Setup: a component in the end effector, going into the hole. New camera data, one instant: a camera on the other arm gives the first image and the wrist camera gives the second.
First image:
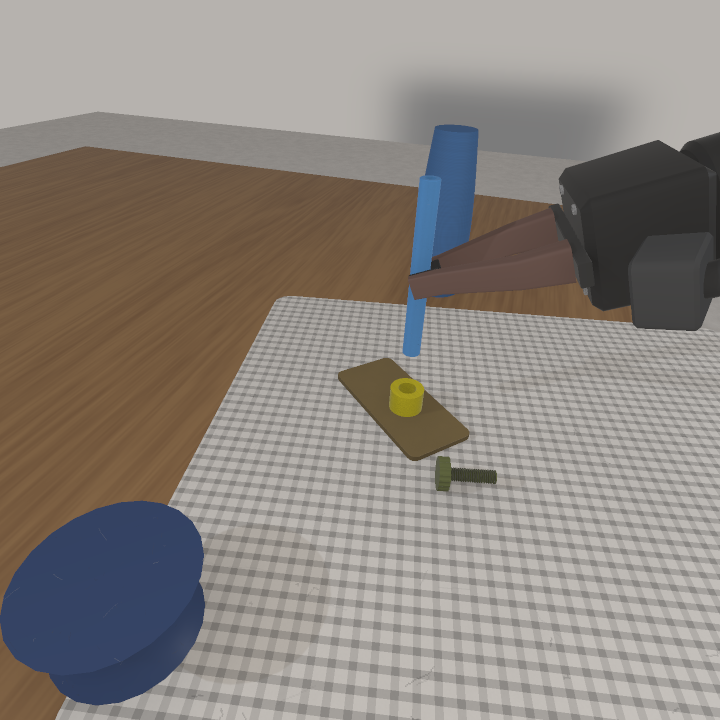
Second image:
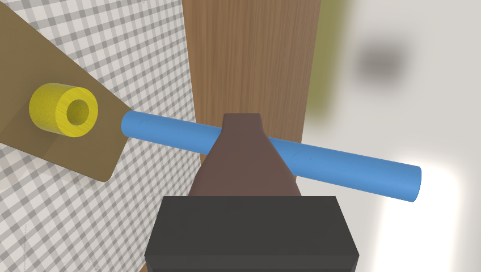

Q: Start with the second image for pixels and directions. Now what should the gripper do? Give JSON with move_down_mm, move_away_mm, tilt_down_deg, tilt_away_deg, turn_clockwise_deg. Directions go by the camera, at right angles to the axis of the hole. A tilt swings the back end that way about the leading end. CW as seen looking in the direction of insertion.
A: {"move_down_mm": 0.0, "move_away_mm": -0.2, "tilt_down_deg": 0, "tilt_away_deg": 0, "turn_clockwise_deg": 0}

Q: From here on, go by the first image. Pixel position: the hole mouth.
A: (407, 388)

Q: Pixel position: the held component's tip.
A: (411, 352)

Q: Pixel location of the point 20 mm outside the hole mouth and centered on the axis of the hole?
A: (410, 363)

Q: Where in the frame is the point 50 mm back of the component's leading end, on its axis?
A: (419, 279)

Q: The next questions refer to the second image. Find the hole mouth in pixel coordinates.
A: (78, 112)

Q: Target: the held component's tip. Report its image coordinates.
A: (130, 123)

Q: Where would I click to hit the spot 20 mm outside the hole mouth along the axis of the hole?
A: (114, 120)

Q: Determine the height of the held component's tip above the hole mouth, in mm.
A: 28 mm

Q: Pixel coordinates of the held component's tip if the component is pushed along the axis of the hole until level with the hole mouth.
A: (78, 112)

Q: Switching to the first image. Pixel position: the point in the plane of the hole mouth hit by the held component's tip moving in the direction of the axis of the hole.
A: (407, 388)
